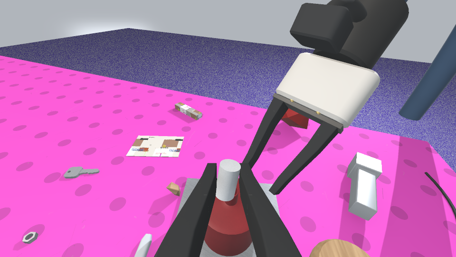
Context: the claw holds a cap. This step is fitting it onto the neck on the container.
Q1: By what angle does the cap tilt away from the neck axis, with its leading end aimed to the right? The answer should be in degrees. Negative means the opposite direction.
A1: -6
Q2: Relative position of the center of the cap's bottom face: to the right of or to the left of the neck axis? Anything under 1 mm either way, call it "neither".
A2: left
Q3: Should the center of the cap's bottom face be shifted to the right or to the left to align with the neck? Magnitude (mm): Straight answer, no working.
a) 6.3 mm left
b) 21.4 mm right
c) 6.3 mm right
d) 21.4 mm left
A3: c
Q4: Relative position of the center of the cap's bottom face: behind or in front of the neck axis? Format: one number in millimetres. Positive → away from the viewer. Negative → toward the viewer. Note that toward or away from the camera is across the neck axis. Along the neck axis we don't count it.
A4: -11.1
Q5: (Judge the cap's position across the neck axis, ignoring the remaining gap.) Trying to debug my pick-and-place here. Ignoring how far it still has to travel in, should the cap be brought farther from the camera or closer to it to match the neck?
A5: Farther
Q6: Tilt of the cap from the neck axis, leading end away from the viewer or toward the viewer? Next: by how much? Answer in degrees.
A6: toward, 13 deg
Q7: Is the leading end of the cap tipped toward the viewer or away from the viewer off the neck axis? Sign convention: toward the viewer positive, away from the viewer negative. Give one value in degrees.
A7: 13
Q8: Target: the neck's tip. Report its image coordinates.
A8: [231, 190]
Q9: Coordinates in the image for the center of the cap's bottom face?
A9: [224, 193]
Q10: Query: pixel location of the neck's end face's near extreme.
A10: [231, 196]
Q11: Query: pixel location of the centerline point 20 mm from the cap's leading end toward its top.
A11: [228, 175]
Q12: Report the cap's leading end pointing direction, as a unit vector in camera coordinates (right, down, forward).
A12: [-0.16, 0.91, 0.39]
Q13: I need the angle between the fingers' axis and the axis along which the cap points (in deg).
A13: 83 deg
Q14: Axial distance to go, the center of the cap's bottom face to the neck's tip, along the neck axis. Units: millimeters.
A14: 10.4 mm
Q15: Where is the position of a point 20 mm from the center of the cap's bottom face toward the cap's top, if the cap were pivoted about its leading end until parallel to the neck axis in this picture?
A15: [225, 179]
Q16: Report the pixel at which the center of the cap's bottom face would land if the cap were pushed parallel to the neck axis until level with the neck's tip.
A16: [224, 200]
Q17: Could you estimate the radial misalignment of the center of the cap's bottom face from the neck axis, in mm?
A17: 12.8 mm
